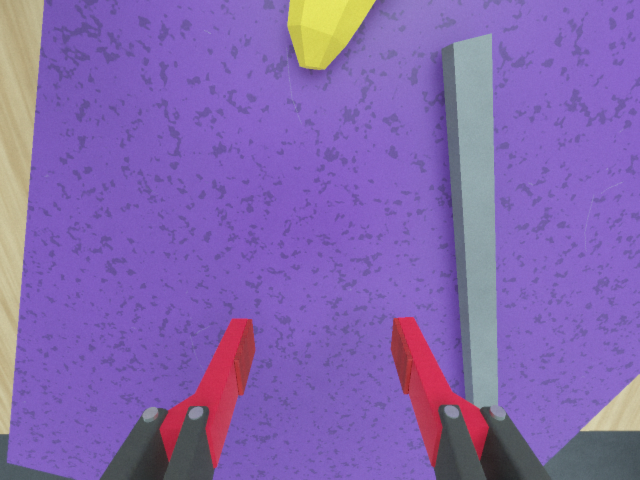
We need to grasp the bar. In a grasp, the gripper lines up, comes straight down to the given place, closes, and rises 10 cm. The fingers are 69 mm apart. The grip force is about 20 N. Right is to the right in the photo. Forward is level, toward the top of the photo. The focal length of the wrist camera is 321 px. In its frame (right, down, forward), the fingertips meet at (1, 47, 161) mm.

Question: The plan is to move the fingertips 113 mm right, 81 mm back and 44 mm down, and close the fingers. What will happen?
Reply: It's held firmly, and lifts cleanly.
